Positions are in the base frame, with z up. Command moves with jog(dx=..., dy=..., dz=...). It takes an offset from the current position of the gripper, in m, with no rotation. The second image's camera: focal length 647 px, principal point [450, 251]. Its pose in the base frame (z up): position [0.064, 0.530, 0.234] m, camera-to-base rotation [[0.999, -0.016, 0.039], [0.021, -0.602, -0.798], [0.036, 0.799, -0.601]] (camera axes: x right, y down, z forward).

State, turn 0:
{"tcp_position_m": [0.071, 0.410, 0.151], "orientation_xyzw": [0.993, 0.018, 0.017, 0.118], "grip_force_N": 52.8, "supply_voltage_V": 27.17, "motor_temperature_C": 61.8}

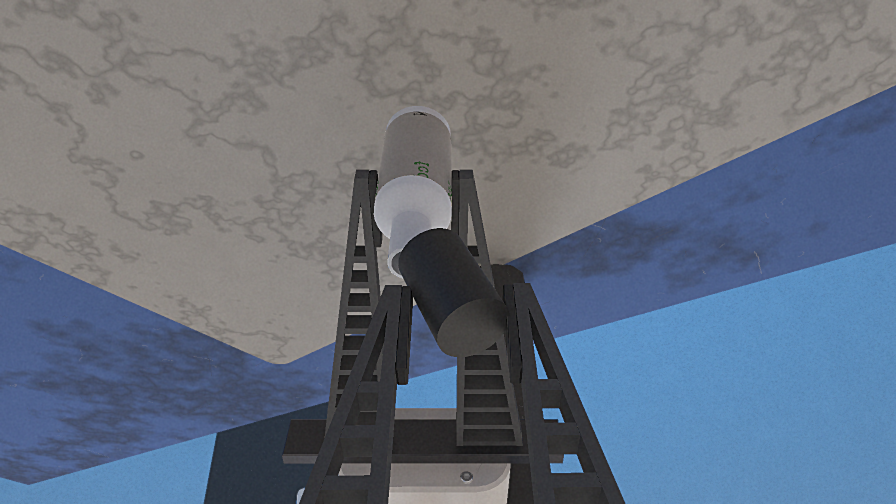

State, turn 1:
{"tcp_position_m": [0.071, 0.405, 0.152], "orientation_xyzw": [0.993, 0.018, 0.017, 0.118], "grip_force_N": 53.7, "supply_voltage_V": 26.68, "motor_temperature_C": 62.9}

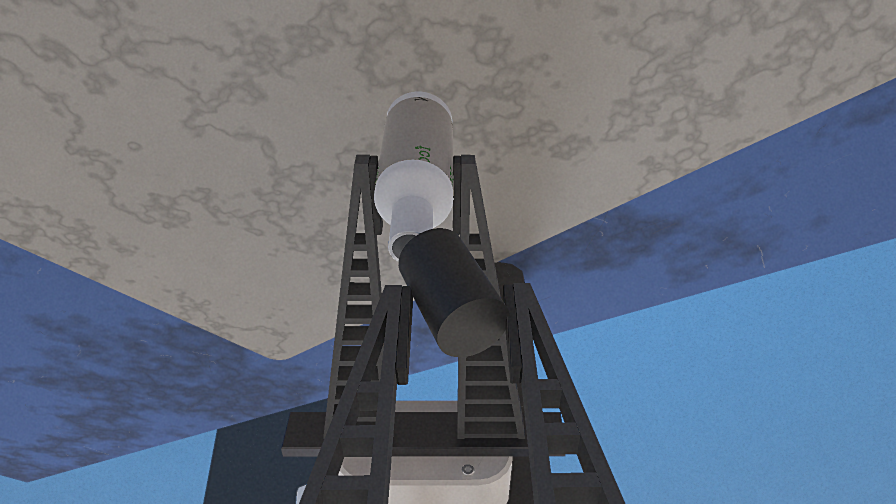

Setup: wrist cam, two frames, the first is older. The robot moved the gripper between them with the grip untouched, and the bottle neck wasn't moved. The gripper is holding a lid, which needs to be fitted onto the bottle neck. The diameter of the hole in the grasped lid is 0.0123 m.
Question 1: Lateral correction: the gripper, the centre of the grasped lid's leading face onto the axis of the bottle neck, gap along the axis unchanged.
jog(dx=-0.005, dy=-0.001, dz=0.000)
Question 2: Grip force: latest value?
53.7 N
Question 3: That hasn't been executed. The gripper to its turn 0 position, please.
jog(dx=0.000, dy=0.005, dz=-0.001)
